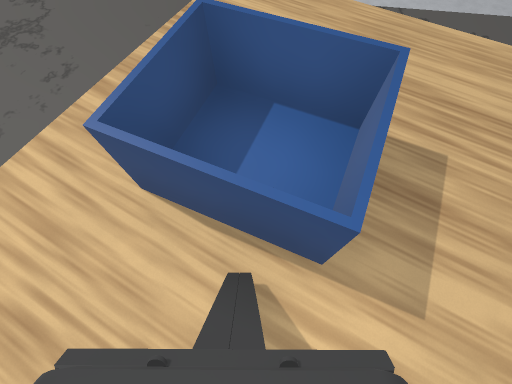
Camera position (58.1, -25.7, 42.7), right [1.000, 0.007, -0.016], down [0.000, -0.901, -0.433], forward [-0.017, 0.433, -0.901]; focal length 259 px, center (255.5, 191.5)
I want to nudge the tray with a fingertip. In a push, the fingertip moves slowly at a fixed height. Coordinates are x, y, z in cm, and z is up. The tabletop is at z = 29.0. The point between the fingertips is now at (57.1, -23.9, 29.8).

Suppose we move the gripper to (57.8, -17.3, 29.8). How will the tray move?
It slides along with almost no turn.

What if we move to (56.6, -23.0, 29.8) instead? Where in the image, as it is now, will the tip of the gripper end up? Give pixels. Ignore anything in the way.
(230, 256)

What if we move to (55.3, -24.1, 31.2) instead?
(196, 276)
